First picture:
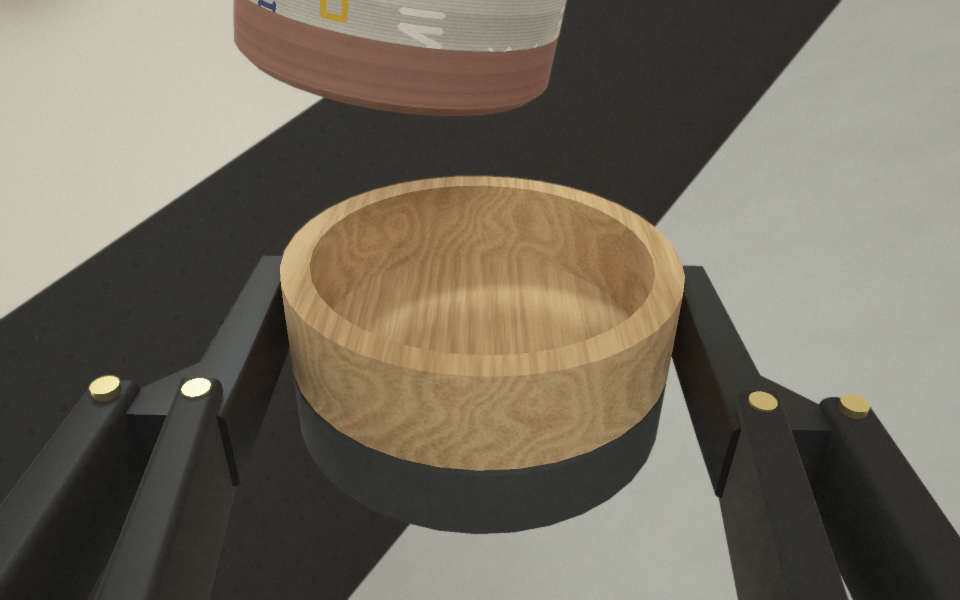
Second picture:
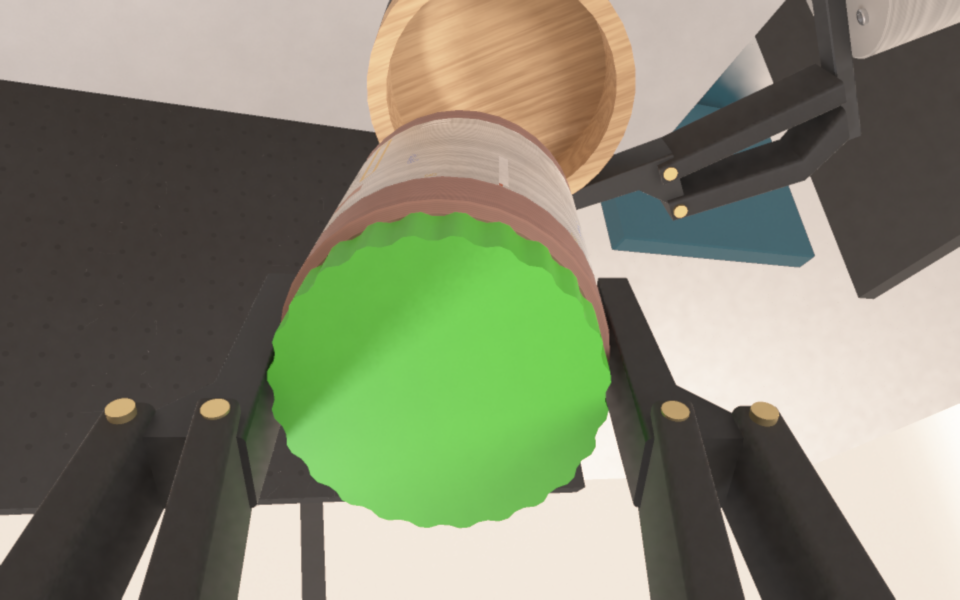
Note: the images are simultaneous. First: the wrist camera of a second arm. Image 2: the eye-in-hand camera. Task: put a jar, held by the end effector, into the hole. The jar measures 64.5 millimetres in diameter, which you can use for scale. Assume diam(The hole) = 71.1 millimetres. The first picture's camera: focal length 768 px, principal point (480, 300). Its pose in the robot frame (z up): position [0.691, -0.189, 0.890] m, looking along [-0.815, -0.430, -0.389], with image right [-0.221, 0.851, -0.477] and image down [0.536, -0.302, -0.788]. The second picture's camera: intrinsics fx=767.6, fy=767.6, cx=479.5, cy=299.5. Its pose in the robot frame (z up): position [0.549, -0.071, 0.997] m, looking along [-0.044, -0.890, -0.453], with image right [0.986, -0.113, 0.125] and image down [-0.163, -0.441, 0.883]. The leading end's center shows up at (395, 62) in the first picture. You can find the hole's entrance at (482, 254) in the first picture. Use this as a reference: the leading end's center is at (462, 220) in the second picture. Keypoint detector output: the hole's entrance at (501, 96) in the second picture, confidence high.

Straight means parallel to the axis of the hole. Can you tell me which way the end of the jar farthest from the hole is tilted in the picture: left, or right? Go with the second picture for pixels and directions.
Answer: Left
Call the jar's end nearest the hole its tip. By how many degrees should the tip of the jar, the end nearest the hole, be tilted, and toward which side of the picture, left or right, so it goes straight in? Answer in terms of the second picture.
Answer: 2° to the left
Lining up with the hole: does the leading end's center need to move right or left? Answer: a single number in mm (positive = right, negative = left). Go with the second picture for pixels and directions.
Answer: 14.7
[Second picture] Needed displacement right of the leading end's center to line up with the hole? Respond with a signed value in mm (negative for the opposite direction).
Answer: 14.7
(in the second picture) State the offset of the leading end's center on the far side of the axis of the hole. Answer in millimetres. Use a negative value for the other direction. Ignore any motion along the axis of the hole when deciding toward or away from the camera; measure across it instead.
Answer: 24.5
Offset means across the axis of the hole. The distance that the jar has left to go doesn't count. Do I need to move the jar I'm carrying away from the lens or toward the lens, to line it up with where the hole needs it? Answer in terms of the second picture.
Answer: I need to move it toward the lens.
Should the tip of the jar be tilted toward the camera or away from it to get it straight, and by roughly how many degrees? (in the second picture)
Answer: Toward the camera, 8°
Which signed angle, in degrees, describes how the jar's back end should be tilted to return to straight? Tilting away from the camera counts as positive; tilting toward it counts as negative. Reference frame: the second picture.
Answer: +8°
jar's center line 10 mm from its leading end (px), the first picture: (400, 13)
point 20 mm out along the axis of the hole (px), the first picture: (484, 164)
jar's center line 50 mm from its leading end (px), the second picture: (452, 292)
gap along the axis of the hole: 33.6 mm
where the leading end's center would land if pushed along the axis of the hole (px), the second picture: (461, 173)
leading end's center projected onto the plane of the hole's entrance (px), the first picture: (400, 208)
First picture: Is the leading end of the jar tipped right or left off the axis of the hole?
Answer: left
